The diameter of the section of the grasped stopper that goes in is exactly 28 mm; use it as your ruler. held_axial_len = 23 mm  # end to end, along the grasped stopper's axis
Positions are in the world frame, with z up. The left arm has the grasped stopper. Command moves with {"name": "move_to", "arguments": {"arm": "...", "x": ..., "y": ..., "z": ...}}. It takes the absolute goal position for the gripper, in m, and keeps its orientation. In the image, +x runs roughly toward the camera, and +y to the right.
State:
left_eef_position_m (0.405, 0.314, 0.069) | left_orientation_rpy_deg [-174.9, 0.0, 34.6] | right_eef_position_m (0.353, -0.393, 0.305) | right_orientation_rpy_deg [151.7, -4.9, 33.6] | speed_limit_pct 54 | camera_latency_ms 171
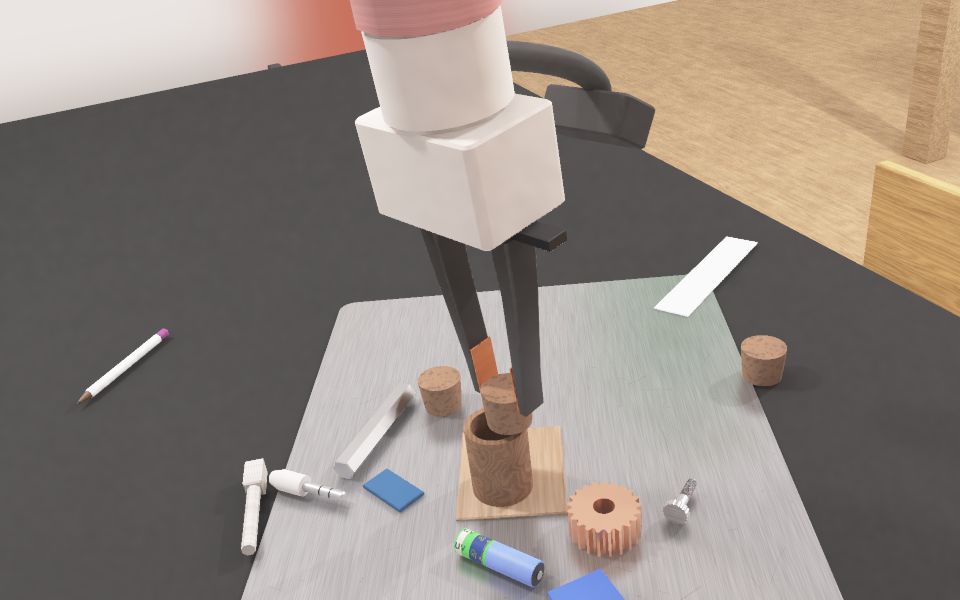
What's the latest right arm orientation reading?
[151.7, -4.9, 33.6]
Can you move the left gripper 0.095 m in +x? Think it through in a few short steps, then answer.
Now at (0.405, 0.314, 0.069)
Move by (0.095, 0.000, 0.000)
x: 0.405 + 0.095 = 0.500
y: 0.314 + 0.000 = 0.314
z: 0.069 + 0.000 = 0.069
Answer: {"name": "move_to", "arguments": {"arm": "left", "x": 0.500, "y": 0.314, "z": 0.069}}
